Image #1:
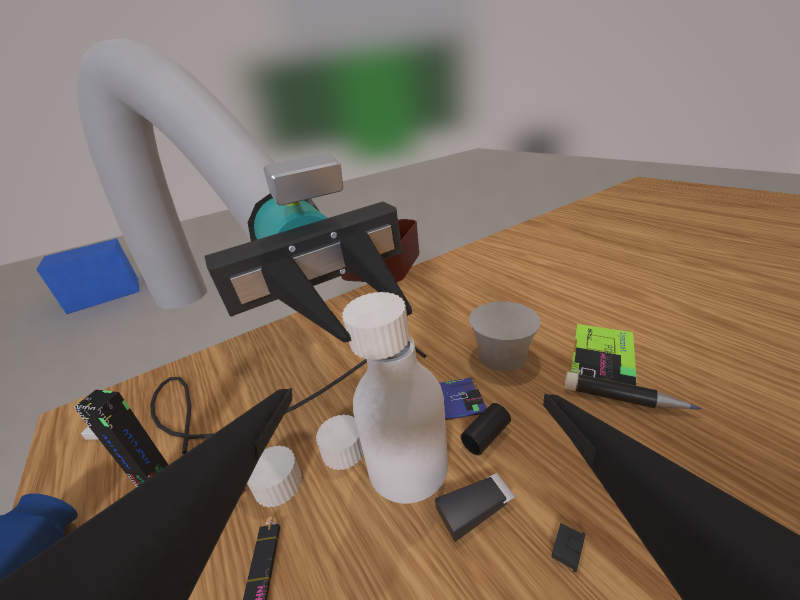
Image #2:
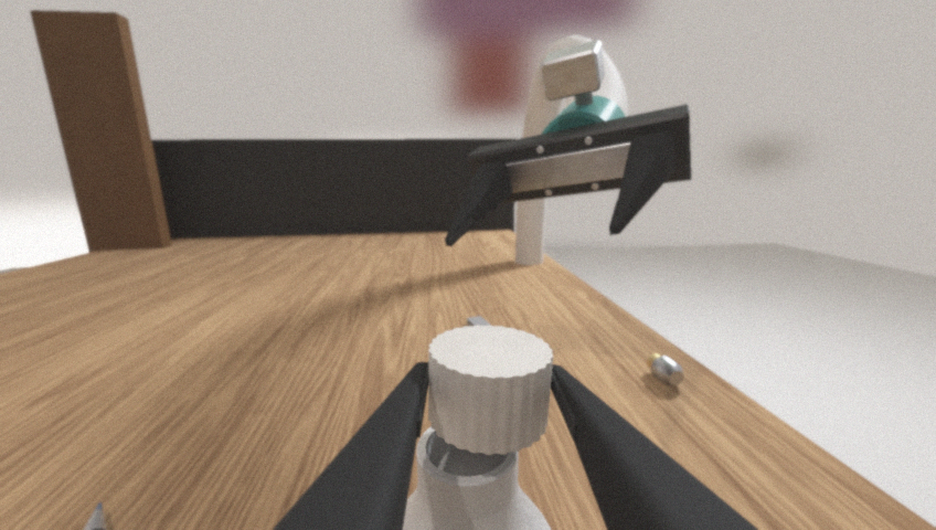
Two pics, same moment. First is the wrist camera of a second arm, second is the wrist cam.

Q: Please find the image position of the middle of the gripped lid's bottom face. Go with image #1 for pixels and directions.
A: [379, 339]
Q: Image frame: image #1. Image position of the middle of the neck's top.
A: [389, 346]
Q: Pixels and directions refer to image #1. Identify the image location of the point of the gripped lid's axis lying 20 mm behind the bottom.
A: [374, 311]
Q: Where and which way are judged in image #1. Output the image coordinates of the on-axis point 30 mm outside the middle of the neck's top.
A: [383, 304]
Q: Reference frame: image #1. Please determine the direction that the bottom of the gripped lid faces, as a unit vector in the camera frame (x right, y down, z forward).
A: [0.13, 0.83, 0.54]
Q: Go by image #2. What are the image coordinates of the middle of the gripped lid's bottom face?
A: [487, 414]
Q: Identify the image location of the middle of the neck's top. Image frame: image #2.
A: [467, 444]
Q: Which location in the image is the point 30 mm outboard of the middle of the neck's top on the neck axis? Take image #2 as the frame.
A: [466, 355]
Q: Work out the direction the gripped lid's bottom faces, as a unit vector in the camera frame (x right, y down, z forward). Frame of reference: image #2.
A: [-0.03, 0.98, 0.21]
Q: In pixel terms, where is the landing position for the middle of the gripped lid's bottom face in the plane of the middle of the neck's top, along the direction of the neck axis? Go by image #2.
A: [487, 440]
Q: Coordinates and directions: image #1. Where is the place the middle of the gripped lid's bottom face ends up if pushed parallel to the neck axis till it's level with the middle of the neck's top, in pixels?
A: [381, 351]
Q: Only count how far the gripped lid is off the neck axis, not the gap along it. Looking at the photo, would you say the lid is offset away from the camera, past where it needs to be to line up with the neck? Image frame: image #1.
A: No
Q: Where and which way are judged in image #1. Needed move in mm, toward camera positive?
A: -4.0 mm
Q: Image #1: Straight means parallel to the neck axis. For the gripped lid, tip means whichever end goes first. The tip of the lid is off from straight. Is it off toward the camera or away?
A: away
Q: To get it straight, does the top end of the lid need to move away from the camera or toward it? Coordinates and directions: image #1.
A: Away
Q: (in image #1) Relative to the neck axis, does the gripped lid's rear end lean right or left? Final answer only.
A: Left
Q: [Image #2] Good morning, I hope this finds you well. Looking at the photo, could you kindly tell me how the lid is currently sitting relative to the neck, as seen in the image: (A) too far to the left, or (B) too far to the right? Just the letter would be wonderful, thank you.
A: B
